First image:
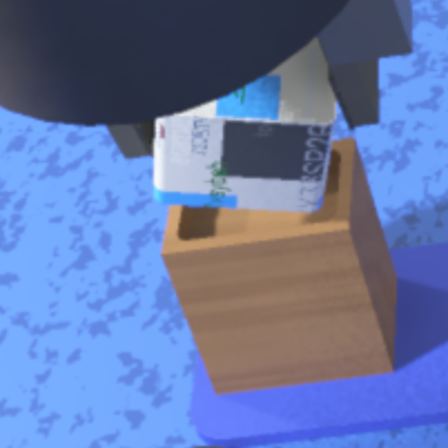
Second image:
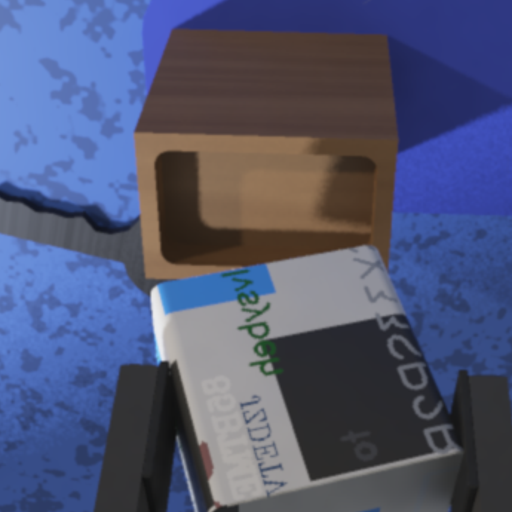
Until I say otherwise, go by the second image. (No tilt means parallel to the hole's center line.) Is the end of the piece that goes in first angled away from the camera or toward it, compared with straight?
toward
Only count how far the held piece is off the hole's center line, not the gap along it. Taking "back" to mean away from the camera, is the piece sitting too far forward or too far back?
too far back
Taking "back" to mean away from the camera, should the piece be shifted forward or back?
forward
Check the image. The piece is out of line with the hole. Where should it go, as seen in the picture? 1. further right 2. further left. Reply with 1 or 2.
2
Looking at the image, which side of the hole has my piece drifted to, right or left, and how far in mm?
Right, 1 mm
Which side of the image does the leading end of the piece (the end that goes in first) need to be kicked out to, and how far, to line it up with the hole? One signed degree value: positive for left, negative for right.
-19°
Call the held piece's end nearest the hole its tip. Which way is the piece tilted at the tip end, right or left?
Left
